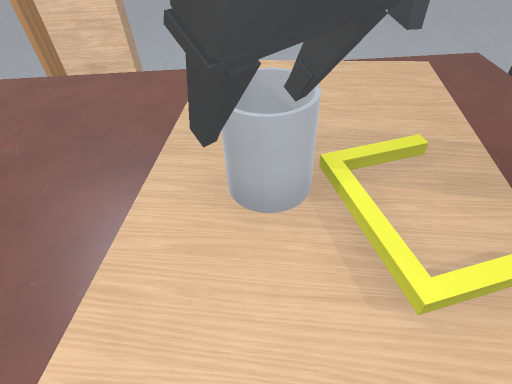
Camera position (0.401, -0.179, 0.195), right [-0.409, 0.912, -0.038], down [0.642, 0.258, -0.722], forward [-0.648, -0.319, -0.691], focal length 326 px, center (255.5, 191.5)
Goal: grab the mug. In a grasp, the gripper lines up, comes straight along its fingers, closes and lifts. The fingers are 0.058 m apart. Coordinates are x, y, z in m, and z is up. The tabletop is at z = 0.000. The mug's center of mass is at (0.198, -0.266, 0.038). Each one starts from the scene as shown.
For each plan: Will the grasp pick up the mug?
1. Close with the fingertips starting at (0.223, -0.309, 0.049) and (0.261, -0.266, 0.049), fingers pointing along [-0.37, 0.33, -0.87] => No
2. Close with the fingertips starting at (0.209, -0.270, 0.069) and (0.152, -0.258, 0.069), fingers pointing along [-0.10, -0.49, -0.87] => Yes
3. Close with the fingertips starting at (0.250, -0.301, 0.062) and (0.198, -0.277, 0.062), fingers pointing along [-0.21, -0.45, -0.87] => Yes
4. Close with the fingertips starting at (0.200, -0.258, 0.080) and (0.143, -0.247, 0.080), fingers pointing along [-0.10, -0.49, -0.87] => Yes
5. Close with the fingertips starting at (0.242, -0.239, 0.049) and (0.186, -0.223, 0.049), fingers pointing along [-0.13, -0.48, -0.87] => No
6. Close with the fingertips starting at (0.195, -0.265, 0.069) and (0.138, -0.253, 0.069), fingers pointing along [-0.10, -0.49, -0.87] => Yes
